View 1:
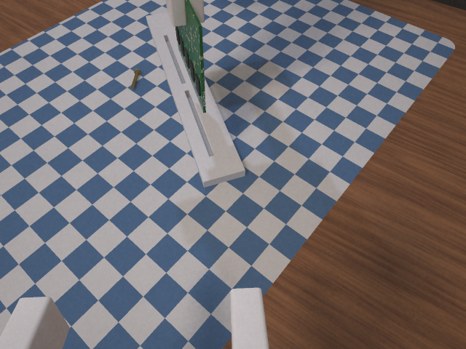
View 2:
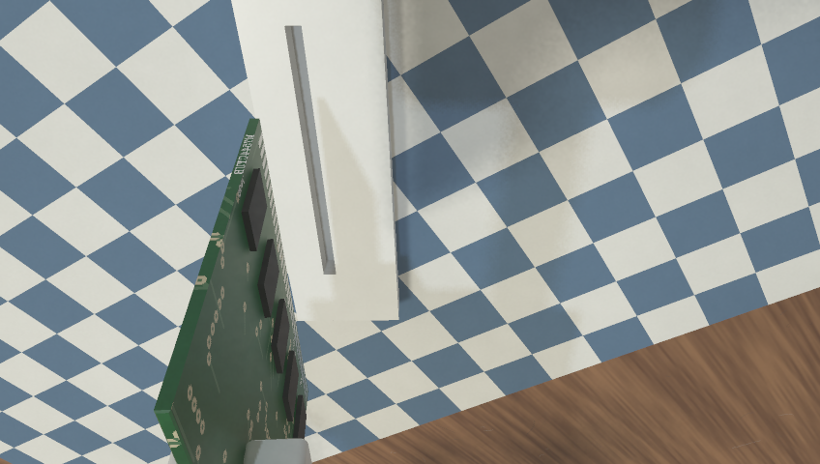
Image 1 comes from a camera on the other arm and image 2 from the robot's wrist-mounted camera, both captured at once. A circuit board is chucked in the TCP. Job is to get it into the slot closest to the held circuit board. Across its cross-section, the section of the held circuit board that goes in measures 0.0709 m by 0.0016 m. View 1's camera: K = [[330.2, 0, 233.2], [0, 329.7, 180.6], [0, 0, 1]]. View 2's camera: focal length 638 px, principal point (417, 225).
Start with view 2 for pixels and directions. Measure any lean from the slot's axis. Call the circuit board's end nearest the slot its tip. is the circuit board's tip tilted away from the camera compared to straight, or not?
yes

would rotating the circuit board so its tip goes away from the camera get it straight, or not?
no

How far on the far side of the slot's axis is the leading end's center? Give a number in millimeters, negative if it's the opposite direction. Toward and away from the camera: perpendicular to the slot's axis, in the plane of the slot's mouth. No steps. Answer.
-1.6

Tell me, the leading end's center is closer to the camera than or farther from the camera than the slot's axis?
Closer

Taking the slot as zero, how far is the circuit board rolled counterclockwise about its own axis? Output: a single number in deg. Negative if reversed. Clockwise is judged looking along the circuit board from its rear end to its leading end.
-1

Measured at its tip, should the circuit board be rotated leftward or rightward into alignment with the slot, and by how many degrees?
Rightward, 2°
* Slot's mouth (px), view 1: (198, 120)
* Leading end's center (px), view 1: (191, 78)
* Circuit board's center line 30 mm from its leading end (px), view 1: (187, 37)
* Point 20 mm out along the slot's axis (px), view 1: (195, 101)
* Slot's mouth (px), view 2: (314, 168)
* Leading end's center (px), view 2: (284, 278)
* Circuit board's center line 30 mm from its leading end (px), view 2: (262, 406)
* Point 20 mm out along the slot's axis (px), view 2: (302, 220)
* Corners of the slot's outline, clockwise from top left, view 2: (284, 25), (301, 25), (336, 274), (323, 274)
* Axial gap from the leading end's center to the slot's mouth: 39.8 mm
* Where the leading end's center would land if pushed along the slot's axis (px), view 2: (310, 162)
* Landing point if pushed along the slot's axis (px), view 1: (196, 119)

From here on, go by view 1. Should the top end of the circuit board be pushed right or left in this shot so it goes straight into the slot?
Left.
